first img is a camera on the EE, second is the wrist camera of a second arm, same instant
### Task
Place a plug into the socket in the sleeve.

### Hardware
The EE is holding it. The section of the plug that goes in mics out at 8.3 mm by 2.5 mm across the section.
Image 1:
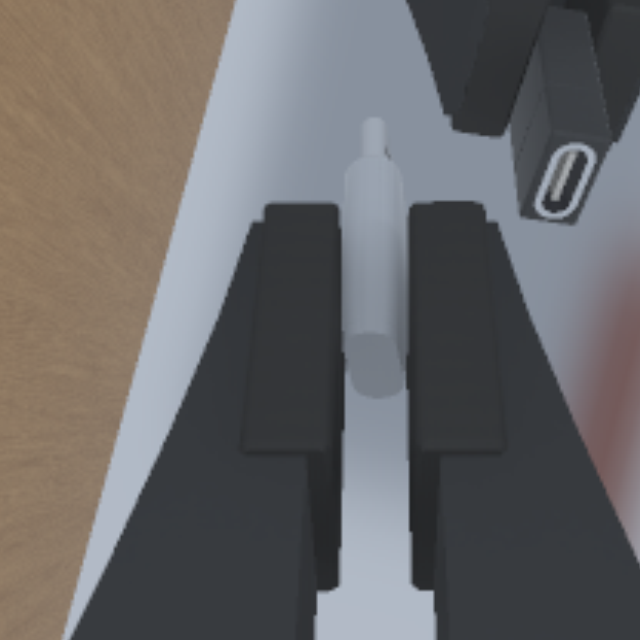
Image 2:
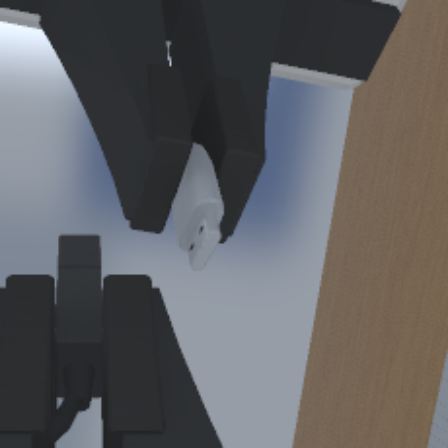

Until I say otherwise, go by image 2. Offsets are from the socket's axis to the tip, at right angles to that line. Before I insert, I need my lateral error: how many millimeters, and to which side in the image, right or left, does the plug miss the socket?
21 mm, right
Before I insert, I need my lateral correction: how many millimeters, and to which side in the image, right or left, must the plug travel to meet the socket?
21 mm, left
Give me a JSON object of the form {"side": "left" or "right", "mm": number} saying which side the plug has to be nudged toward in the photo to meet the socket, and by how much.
{"side": "left", "mm": 21}
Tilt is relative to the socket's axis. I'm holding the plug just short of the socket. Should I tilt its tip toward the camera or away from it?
Away from the camera.
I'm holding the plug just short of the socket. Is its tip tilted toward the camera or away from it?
Toward the camera.
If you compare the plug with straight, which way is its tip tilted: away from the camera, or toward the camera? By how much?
Toward the camera, 3 degrees
